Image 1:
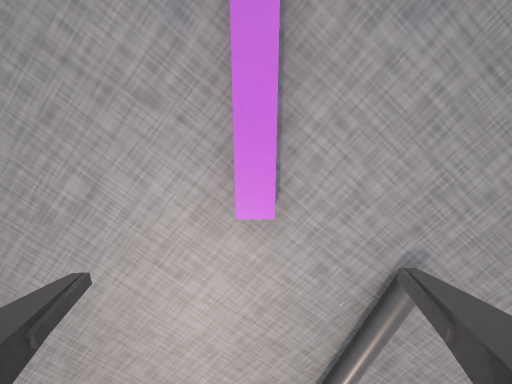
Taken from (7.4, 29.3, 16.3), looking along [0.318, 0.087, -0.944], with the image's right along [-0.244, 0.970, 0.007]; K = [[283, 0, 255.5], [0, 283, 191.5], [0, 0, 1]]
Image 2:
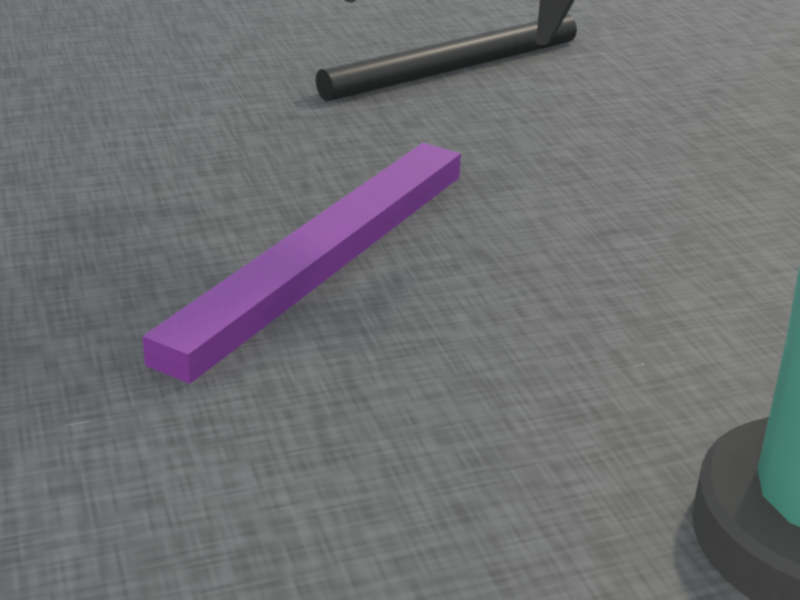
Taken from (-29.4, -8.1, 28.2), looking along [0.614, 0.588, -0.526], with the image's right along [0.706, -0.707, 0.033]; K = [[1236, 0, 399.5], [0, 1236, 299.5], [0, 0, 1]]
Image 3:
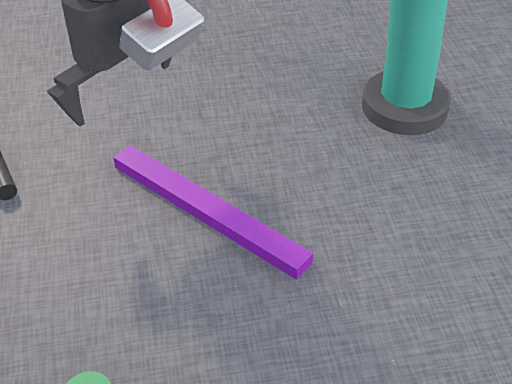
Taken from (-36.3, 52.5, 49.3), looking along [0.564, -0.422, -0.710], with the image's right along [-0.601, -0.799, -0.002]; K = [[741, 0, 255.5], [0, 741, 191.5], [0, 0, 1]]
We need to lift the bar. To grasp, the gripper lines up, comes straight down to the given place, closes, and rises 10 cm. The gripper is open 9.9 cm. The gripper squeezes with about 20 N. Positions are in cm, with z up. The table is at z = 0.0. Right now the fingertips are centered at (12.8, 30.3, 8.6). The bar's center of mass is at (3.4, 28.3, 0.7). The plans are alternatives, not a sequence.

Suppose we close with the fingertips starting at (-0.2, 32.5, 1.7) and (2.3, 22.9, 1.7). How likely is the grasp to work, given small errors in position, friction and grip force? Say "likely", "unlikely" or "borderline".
unlikely

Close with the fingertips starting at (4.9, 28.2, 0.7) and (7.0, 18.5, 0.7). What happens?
A finger hits the bar on the way in.

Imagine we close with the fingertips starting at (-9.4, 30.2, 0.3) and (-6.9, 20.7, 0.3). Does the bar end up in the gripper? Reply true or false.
false

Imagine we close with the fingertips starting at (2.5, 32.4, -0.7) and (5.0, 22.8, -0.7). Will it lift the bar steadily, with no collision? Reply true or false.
false

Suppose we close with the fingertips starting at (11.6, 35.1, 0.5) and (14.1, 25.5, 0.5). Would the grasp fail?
No.

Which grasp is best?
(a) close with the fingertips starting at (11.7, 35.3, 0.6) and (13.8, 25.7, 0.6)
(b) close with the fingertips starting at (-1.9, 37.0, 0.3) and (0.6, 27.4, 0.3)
(a)

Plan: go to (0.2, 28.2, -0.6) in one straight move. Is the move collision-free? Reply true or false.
false

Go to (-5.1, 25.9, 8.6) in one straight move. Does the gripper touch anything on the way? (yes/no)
no
